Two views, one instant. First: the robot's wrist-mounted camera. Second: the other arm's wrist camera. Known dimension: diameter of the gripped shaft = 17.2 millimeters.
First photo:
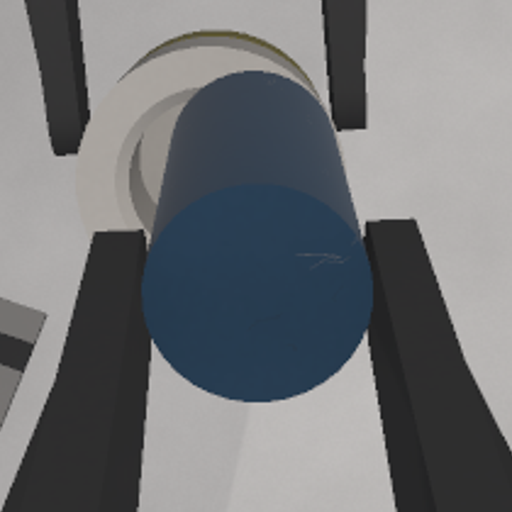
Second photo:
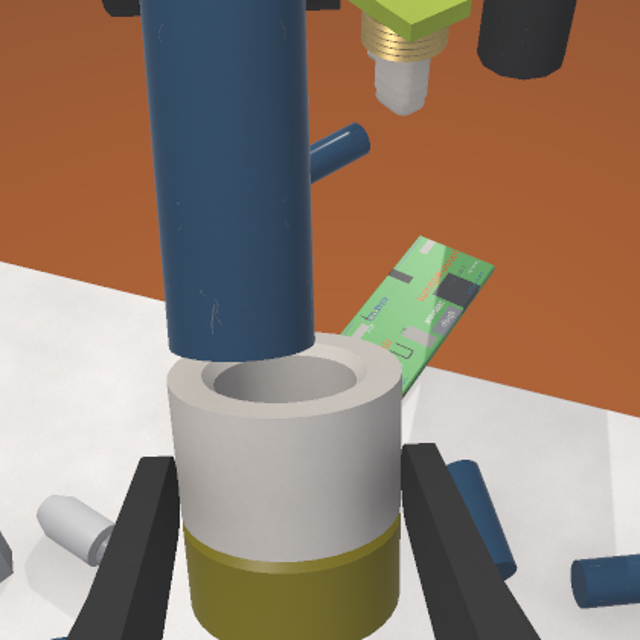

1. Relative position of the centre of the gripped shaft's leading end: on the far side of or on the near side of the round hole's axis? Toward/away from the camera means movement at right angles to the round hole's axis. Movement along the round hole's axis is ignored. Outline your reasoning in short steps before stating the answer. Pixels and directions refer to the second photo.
Tip at [242, 343], round hole at [284, 370]
Gap along the axis ≈ 5.0 mm
Pushed straight in, it lands at [245, 382]
Its miss has a component of 10.2 px to the near side
Scale that way ≈ 3.01 px/mm
Offset = 10.2 / 3.01 = 3.4 mm
Answer: Near side
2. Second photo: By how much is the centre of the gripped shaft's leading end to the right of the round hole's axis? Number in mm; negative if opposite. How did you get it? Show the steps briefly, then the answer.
Tip at [242, 343], round hole at [284, 370]
Gap along the axis ≈ 5.0 mm
Pushed straight in, it lands at [245, 382]
Its miss has a component of 40.2 px left
Scale that way ≈ 8.18 px/mm
Offset = 40.2 / 8.18 = 4.9 mm
Answer: -4.9
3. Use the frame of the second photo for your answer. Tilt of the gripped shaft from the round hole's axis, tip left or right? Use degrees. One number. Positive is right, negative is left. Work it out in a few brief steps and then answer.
Tip at [242, 343]
30 mm back along its center line: [226, 68]
If it were straight, that would be at [223, 69]
The difference has a component of 3.2 px right
At about 9.52 px/mm, that's 3.2 / 9.52 = 0.3 mm
Its rear end leans asin(0.3 / 30) = 1° that way, so its tip points left
Answer: -1
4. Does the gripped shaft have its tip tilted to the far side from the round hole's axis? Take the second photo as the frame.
No
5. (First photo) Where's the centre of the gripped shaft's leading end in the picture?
[253, 152]
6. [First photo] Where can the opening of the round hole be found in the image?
[211, 182]
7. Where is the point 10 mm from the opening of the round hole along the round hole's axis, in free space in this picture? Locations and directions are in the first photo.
[208, 198]
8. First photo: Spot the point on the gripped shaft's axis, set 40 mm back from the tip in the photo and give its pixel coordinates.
[257, 276]
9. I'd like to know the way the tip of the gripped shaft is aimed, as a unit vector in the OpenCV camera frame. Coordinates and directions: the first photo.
[-0.01, -0.28, 0.96]
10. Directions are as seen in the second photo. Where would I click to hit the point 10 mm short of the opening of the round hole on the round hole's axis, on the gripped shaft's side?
[280, 291]
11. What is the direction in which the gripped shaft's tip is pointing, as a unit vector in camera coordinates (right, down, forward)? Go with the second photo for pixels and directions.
[0.03, 0.94, 0.34]
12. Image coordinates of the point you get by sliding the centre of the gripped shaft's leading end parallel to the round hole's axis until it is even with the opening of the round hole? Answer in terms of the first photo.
[253, 146]
